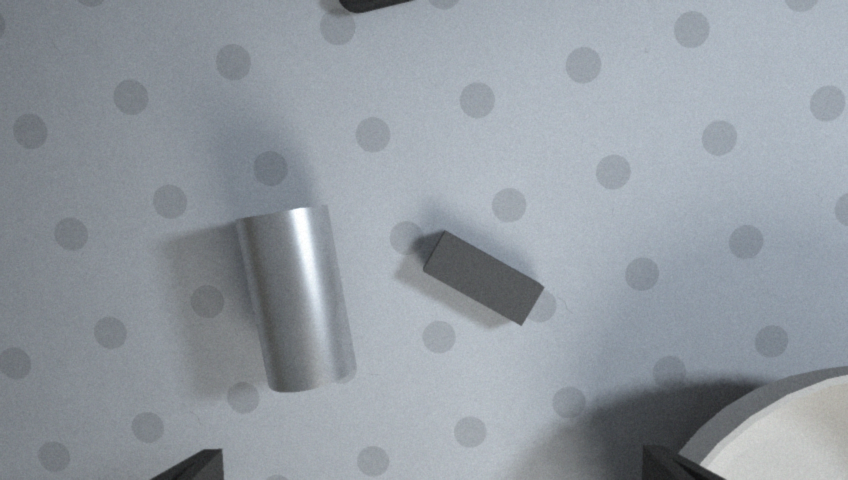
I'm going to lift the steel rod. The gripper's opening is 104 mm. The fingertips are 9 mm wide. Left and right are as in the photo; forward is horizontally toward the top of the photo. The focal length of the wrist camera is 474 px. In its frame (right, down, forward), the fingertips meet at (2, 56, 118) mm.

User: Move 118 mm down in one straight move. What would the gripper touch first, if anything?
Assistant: The steel rod
